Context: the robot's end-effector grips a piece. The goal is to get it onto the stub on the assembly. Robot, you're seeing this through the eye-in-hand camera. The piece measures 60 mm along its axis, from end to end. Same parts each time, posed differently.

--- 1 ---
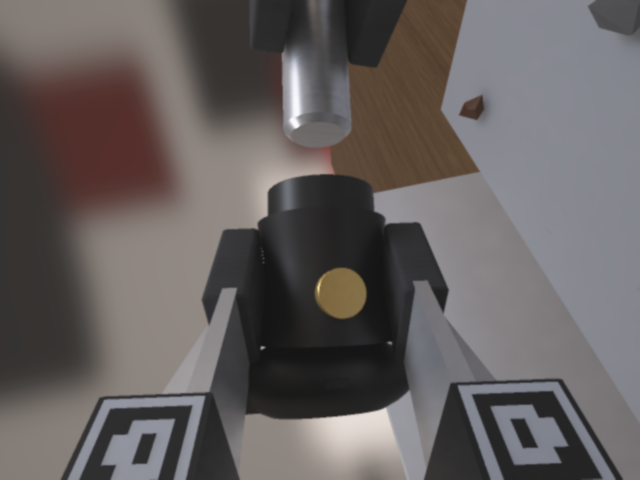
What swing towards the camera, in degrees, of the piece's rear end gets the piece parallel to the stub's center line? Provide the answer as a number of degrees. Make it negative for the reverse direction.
0
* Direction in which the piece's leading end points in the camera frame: [-0.04, -0.98, 0.20]

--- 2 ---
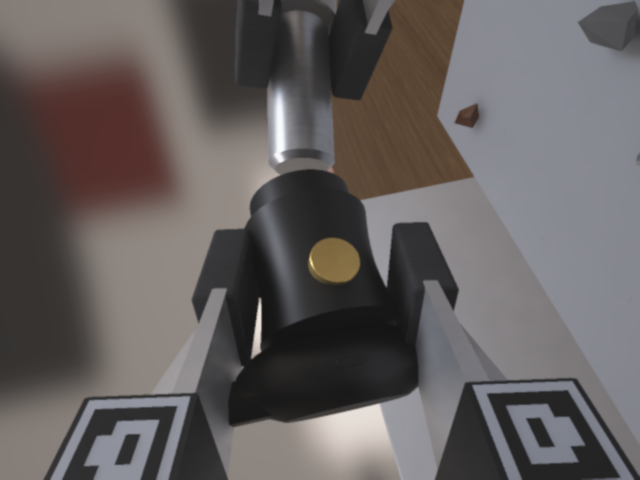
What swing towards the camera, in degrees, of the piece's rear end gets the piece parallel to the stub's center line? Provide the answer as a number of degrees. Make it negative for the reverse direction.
-18
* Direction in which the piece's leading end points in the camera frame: [-0.22, -0.85, 0.49]

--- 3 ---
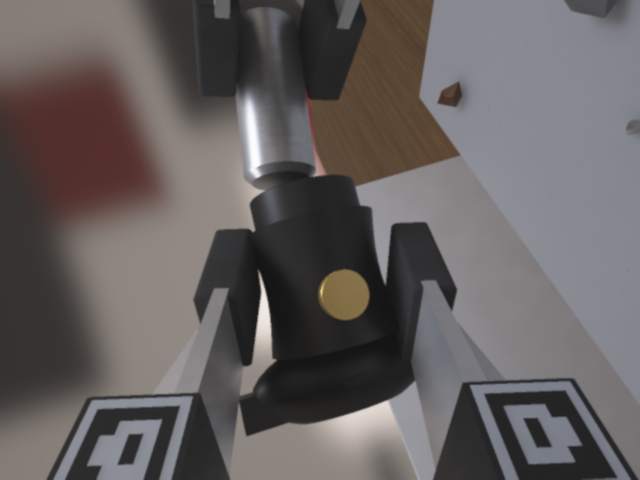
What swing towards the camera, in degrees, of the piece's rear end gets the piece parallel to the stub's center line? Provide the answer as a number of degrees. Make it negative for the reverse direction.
2
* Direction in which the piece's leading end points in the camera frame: [-0.23, -0.96, 0.13]

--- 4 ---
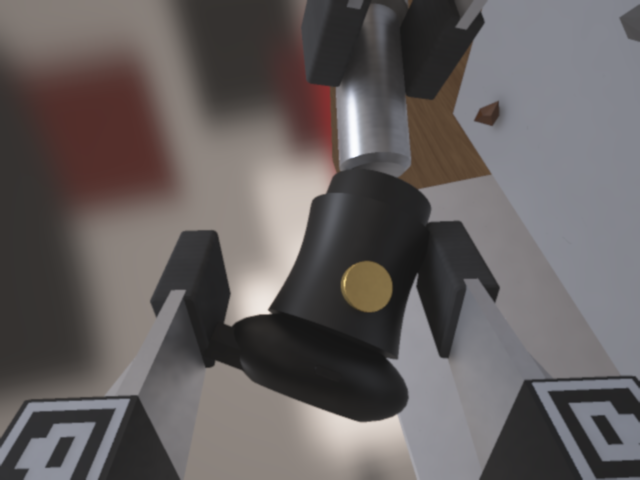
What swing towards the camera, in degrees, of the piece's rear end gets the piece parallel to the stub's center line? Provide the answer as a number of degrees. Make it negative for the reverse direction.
-10
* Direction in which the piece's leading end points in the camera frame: [0.35, -0.89, 0.28]
